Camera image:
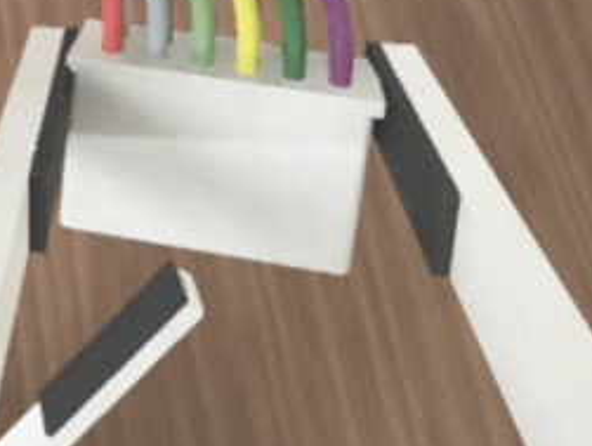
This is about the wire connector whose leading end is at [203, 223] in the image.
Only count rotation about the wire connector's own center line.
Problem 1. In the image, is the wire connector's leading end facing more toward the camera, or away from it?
Away
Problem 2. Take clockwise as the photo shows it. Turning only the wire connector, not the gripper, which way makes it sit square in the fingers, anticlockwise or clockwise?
Anticlockwise
